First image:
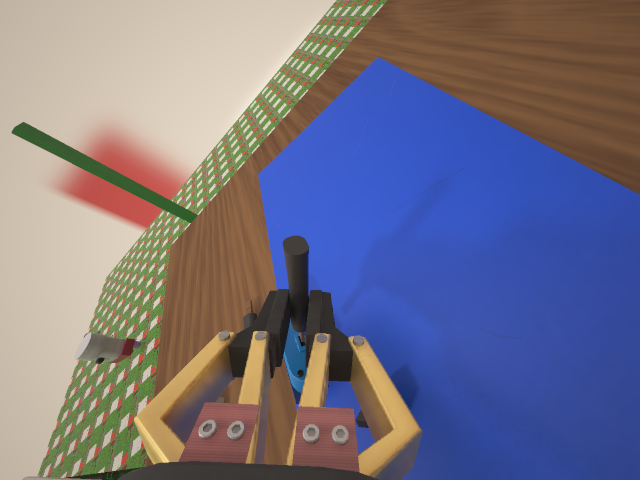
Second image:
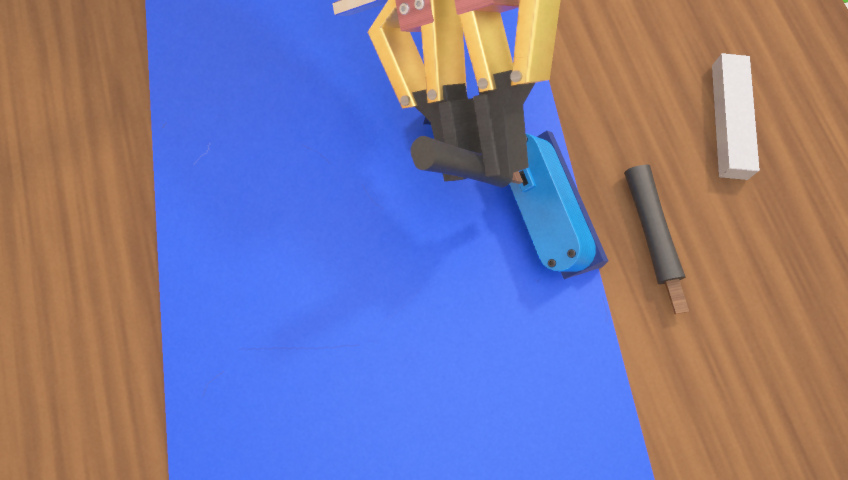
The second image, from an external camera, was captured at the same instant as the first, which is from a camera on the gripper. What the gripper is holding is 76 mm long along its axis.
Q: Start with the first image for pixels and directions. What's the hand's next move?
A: It's lined up and straight, so guide it straight in.
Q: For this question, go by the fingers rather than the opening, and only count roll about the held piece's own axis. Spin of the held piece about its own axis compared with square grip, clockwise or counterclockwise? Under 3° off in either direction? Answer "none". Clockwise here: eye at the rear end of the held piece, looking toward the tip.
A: Counterclockwise
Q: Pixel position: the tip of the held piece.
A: (301,337)
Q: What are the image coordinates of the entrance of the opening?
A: (301,340)
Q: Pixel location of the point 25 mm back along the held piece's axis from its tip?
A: (300,313)
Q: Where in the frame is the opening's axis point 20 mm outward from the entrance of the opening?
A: (300,322)
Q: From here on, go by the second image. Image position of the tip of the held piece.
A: (519,177)
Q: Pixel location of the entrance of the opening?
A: (523,178)
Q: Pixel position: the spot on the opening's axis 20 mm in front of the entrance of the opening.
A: (502,172)
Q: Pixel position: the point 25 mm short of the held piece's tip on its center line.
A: (491,170)
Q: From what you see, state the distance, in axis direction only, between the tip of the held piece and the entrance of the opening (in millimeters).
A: 4.1
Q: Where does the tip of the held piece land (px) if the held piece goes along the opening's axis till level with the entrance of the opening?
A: (523,178)
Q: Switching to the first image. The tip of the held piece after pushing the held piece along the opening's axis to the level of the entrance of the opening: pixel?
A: (301,340)
